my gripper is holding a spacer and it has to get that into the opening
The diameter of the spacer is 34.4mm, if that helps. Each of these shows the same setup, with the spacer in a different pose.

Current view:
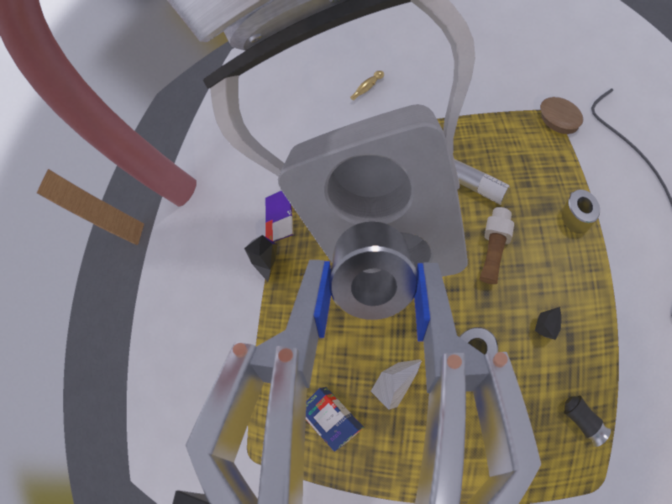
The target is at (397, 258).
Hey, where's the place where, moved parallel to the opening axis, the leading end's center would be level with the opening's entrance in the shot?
(371, 236)
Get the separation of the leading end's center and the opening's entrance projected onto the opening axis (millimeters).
12.9 mm

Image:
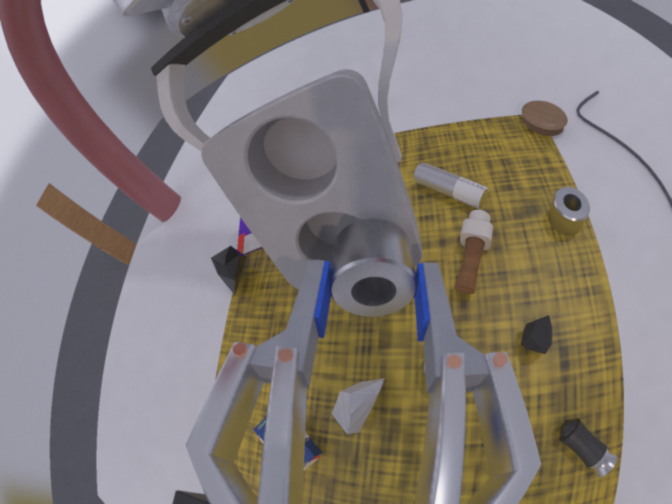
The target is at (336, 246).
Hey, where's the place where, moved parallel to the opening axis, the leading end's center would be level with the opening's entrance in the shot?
(371, 247)
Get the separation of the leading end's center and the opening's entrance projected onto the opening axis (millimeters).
2.1 mm

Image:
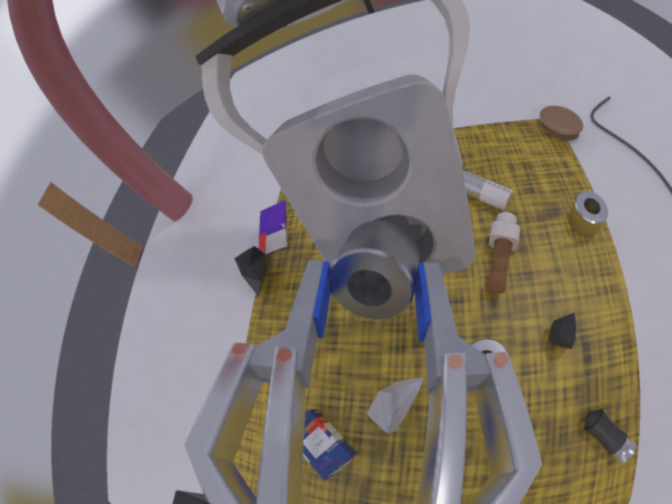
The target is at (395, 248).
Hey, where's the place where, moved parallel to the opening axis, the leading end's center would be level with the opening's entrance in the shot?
(381, 248)
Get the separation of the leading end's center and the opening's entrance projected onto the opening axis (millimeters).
4.7 mm

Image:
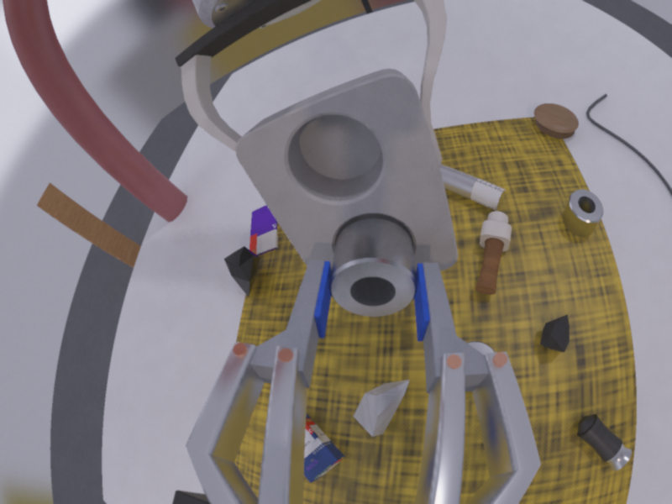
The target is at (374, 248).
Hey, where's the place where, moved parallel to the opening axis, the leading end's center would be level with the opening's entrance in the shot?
(374, 248)
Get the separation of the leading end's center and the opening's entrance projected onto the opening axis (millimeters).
1.4 mm

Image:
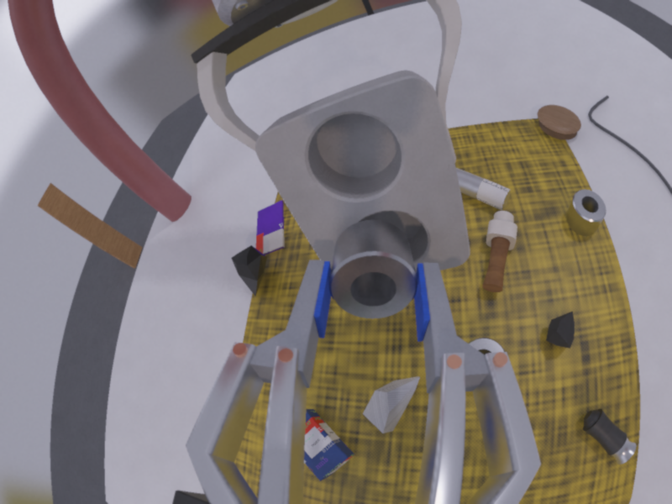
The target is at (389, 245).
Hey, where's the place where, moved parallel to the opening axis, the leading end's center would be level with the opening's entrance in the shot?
(372, 246)
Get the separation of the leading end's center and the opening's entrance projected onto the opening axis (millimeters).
4.7 mm
